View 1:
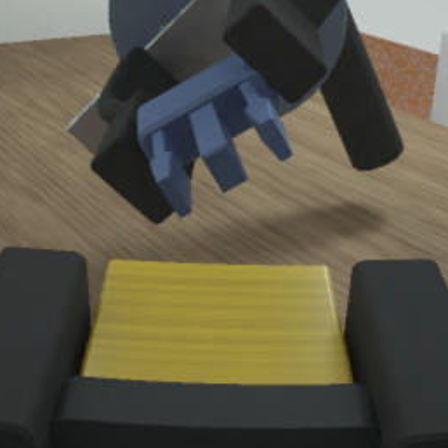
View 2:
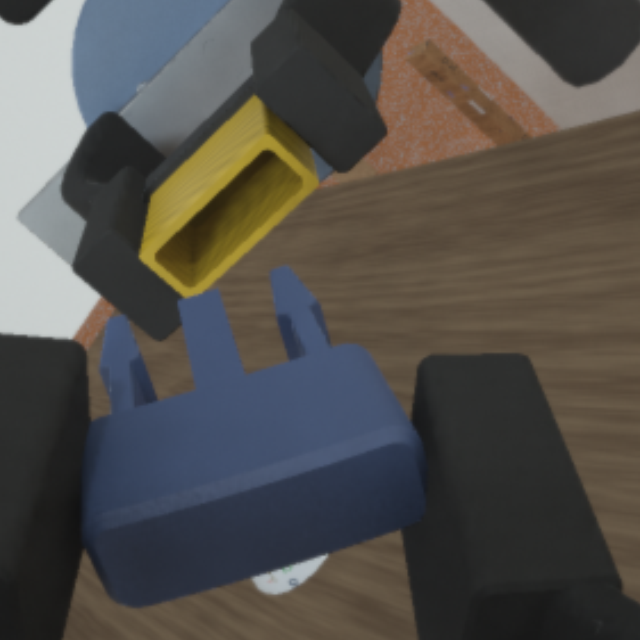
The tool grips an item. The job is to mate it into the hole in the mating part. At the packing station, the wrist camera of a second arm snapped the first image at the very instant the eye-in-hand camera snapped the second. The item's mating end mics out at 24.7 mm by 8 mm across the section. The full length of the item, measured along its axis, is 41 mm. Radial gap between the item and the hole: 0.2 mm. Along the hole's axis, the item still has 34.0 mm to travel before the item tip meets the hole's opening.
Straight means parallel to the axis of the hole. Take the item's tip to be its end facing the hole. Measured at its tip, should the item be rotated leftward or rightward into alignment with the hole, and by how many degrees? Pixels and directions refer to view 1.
Leftward, 7.9°
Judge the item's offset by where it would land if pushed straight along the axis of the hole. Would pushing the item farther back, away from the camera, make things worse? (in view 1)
No
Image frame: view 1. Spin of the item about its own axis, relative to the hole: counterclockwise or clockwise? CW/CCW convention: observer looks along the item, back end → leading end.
clockwise
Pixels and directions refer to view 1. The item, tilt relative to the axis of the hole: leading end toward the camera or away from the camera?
toward
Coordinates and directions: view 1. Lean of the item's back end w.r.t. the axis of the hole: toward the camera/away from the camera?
away
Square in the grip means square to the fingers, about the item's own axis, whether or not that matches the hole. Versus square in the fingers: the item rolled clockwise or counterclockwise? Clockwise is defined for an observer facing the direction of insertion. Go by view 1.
counterclockwise
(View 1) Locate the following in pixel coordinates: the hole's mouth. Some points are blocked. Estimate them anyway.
(218,300)
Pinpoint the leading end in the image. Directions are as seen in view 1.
(225,169)
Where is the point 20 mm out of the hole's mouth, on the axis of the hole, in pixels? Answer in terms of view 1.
(220,225)
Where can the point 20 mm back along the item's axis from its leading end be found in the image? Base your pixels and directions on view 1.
(211,129)
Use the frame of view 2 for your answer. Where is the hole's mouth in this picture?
(227,220)
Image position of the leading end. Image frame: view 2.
(206,321)
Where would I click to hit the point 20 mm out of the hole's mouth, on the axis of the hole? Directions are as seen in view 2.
(228,280)
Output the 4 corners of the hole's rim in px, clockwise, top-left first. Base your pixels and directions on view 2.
(150,256), (267,145), (307,182), (190,291)
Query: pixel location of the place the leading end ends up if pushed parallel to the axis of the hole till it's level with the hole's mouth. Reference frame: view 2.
(211,210)
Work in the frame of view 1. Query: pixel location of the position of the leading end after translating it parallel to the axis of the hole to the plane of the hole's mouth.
(223,282)
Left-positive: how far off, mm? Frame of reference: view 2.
2.5 mm
